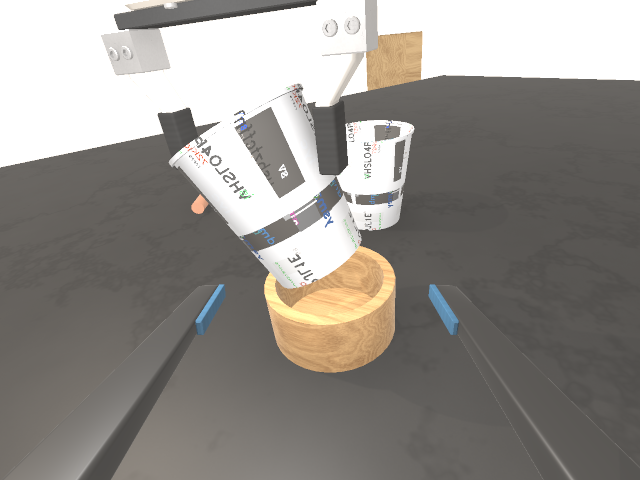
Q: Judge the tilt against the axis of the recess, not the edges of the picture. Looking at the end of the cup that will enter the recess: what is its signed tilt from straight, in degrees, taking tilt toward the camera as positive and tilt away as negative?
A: 12°

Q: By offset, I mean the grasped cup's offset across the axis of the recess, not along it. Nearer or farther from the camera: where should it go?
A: nearer

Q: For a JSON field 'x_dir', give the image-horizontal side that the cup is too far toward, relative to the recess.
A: left

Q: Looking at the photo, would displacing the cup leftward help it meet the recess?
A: No

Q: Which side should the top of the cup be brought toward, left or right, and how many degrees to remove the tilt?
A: Right, 23°

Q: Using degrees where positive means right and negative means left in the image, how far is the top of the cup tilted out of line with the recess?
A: -23°

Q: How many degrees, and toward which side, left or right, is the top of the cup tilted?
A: 23 degrees, left
